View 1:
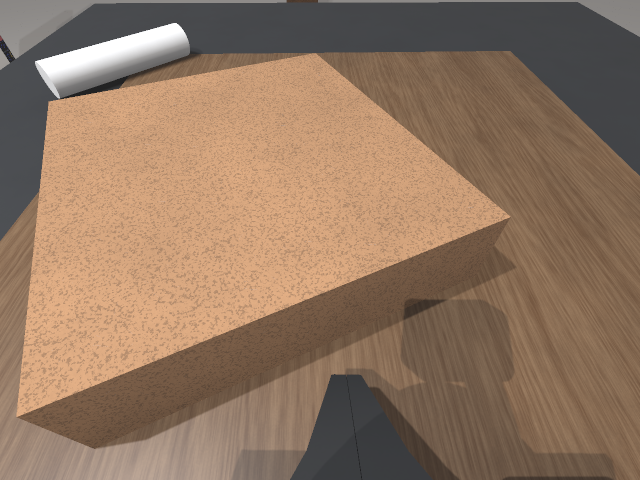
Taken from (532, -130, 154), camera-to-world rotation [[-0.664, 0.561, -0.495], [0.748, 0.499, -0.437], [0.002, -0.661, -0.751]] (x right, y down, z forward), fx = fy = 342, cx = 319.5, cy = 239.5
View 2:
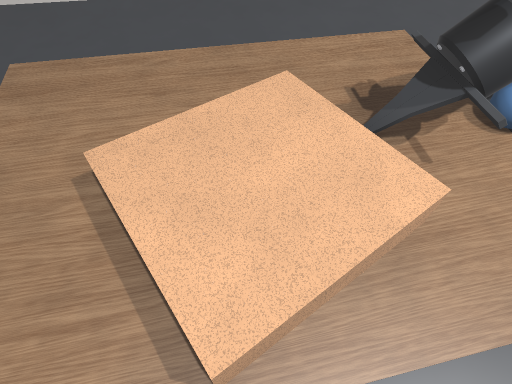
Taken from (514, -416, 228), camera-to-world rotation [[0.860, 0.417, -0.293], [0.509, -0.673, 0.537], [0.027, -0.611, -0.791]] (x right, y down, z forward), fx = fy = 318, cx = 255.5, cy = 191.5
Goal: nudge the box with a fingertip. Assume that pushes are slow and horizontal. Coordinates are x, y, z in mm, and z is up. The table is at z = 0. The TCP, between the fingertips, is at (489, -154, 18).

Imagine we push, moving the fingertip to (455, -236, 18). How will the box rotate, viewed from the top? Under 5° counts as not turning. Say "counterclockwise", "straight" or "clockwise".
straight
